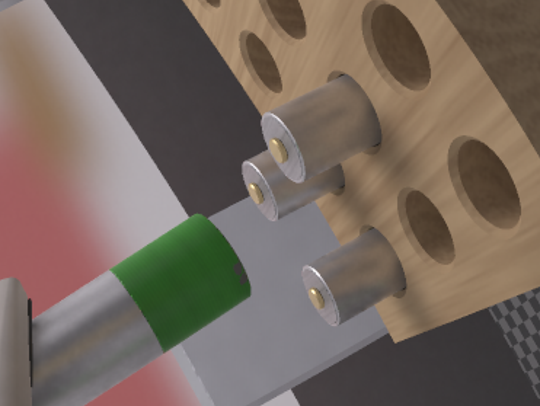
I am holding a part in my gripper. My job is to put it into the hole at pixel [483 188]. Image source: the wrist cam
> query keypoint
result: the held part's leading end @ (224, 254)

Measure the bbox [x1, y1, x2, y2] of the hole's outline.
[452, 142, 515, 232]

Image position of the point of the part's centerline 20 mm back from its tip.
(109, 329)

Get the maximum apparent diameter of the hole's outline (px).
98

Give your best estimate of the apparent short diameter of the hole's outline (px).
49

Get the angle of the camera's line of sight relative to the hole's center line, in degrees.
58

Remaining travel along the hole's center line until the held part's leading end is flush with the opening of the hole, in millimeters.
41.8 mm

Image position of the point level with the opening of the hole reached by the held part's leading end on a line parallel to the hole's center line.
(444, 138)

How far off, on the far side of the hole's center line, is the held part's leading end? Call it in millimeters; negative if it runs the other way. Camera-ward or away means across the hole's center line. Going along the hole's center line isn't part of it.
3.3

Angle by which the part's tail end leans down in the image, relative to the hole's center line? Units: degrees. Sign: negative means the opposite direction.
5

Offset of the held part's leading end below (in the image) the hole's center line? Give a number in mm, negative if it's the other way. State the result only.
-9.6

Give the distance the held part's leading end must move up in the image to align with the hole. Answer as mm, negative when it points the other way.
-9.6
